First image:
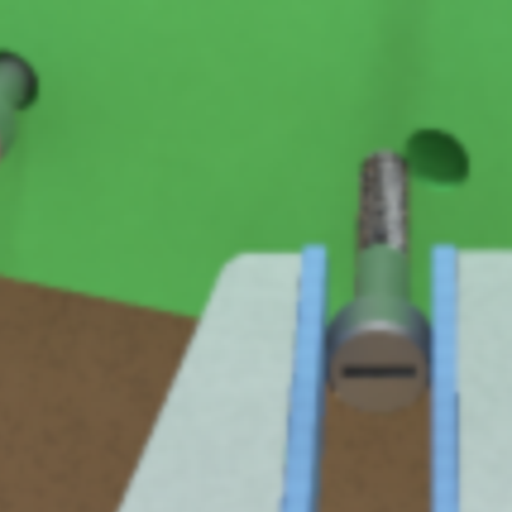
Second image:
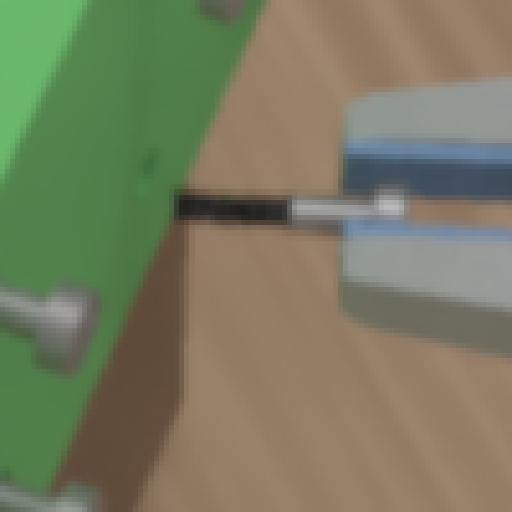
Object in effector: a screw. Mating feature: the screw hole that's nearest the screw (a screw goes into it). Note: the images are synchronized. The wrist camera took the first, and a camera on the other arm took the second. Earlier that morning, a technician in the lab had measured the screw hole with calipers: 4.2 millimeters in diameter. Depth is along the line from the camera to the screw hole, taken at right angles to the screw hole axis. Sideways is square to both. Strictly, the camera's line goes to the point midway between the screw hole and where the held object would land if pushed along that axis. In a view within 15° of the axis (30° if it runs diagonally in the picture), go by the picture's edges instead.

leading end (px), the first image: (384, 170)
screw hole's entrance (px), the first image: (436, 159)
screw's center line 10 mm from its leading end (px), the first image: (381, 280)
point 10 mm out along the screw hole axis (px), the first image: (380, 260)
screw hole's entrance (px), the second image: (146, 174)
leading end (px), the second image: (171, 206)
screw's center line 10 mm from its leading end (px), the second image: (306, 213)
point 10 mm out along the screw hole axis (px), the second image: (272, 217)
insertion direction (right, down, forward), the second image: [-0.94, -0.30, 0.17]
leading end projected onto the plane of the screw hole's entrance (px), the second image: (135, 194)
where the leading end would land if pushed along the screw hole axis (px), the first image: (400, 143)
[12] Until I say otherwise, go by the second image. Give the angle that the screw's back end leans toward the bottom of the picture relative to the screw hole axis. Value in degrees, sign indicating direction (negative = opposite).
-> -15
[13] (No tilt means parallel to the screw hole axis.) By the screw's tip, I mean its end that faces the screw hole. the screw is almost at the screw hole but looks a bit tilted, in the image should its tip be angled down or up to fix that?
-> its tip should be angled up.
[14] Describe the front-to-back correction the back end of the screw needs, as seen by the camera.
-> Leaning toward the camera
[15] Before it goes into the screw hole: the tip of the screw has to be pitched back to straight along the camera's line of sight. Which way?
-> Away from the lens
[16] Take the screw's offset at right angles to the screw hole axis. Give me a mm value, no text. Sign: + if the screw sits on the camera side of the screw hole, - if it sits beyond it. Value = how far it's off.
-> 1.7
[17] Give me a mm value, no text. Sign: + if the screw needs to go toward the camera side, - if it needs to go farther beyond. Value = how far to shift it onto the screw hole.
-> -1.7
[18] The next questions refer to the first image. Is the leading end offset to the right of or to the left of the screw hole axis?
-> left
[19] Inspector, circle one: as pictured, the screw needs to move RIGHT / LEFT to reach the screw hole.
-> Right
